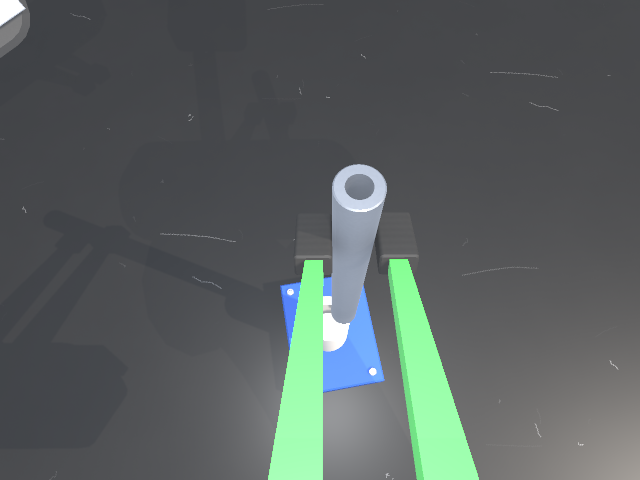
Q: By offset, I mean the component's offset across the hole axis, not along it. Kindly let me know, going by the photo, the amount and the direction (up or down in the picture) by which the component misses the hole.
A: Up, 2.8 mm

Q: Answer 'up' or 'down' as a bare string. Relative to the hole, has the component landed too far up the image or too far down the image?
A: up

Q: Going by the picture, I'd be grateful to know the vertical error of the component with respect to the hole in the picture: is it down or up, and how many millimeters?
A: Up, 2.8 mm

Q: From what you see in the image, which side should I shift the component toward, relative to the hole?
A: The left

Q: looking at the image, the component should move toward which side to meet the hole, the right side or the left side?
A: the left side

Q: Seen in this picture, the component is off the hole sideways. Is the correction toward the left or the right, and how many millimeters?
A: Toward the left, 7.7 mm
